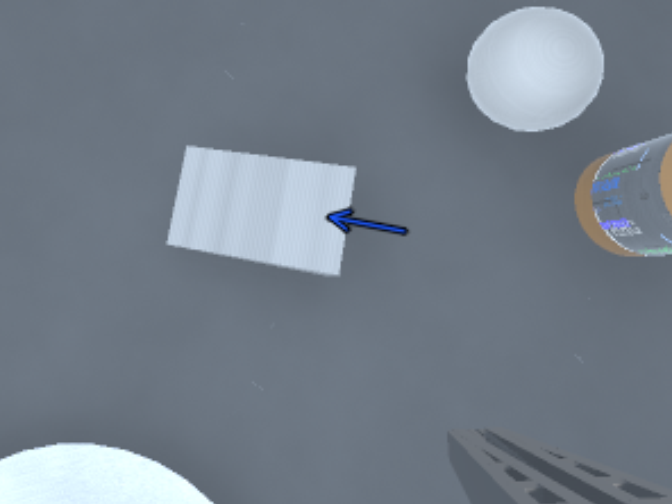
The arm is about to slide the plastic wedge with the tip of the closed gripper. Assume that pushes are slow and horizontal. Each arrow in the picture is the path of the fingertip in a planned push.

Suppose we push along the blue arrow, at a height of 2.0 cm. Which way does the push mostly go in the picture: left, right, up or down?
left

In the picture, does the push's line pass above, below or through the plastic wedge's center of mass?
Through it

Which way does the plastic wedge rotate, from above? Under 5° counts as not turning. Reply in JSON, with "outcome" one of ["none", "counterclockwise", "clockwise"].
{"outcome": "none"}
